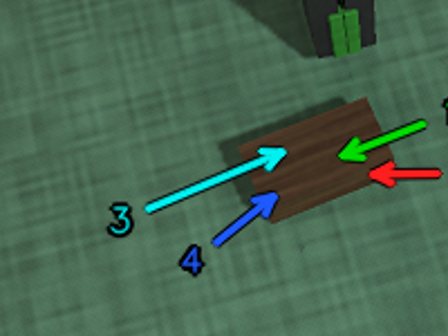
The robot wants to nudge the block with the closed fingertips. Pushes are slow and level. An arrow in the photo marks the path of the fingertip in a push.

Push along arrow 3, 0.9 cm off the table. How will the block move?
It slides, and turns clockwise by about 5° (seen from above).
